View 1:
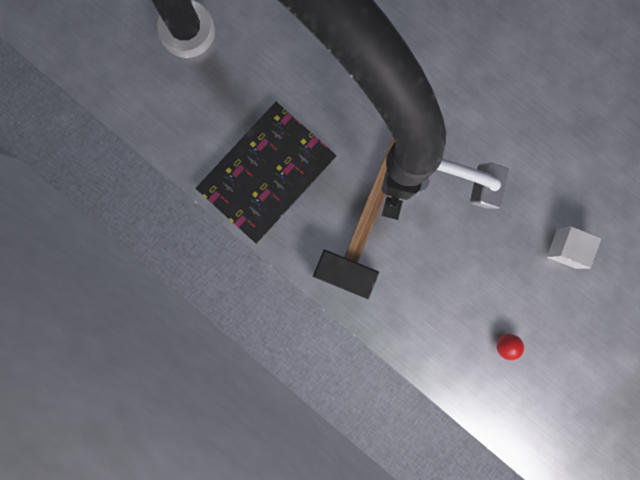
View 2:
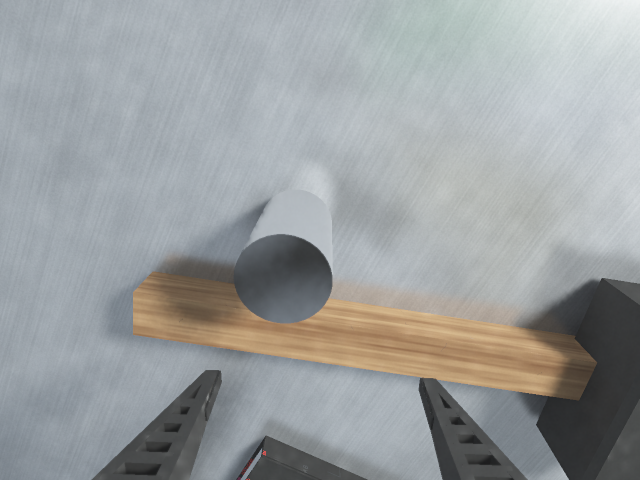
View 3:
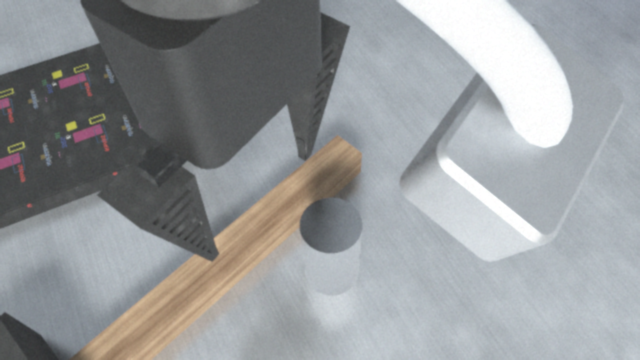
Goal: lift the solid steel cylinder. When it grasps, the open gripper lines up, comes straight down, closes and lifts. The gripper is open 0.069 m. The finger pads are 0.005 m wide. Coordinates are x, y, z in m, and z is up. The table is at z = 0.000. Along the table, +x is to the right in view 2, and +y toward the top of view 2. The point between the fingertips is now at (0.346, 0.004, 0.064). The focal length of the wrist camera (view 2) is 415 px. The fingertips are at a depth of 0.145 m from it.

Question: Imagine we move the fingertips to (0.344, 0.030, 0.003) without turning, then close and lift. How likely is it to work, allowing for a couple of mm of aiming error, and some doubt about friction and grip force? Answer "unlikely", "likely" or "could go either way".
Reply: likely
